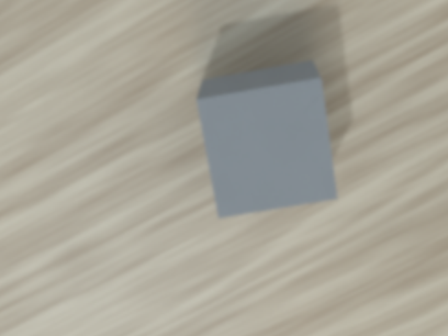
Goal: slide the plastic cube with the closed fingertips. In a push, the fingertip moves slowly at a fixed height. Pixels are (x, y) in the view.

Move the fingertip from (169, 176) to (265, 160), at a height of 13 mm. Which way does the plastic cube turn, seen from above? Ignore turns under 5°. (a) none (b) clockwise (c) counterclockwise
c

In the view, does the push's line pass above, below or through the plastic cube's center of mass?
Below it

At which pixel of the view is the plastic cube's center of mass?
(266, 136)

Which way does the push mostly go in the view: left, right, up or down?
right
